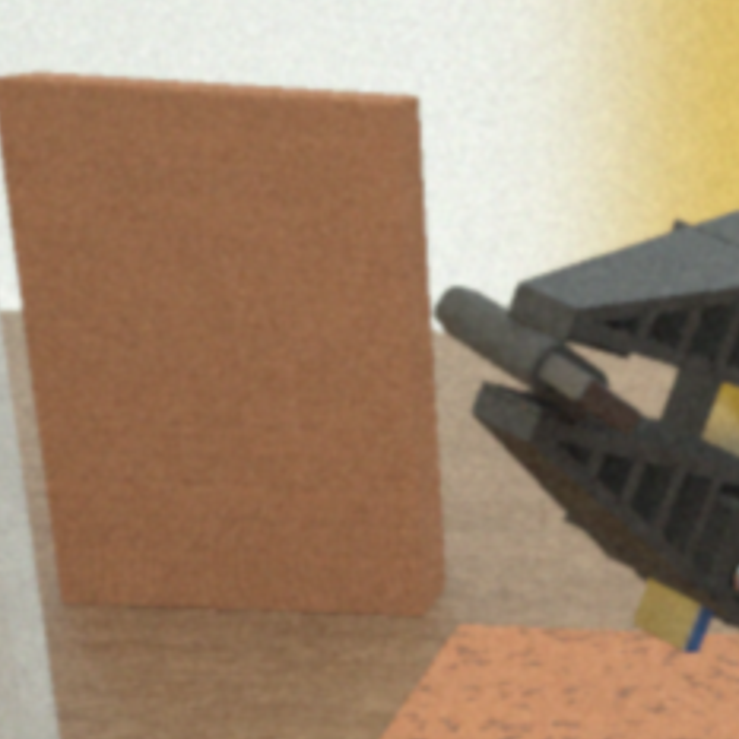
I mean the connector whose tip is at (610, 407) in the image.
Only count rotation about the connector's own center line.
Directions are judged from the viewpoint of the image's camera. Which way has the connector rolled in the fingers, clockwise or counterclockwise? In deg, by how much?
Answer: 15° clockwise

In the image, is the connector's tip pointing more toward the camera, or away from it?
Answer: Toward

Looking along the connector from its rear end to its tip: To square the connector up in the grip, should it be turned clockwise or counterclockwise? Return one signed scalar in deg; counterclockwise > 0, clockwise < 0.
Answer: -15

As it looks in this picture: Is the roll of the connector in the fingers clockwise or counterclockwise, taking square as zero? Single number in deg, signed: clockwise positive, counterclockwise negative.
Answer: +15
